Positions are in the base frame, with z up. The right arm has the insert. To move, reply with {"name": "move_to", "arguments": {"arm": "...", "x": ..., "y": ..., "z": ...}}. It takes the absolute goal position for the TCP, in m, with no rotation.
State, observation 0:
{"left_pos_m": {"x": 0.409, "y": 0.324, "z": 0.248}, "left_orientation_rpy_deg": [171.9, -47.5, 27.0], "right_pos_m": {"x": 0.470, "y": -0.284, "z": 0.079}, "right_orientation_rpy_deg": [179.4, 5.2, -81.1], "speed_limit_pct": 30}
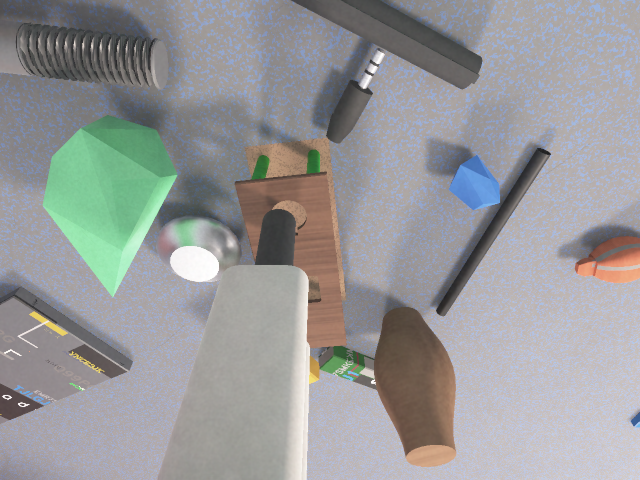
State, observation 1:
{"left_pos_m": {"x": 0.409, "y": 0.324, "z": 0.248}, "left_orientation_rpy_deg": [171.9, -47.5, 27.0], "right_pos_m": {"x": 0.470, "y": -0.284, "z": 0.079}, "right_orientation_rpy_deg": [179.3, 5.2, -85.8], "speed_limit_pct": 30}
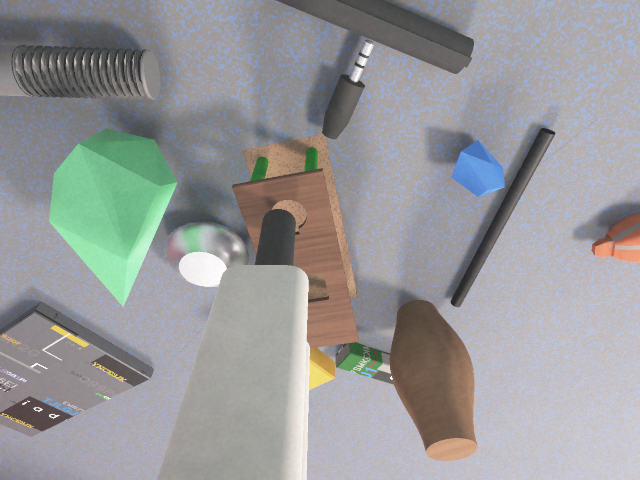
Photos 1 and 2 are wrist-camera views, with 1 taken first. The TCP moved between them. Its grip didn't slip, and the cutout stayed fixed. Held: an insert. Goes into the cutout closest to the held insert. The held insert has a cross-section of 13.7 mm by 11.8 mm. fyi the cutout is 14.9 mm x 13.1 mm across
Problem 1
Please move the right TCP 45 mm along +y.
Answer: {"name": "move_to", "arguments": {"arm": "right", "x": 0.470, "y": -0.239, "z": 0.079}}
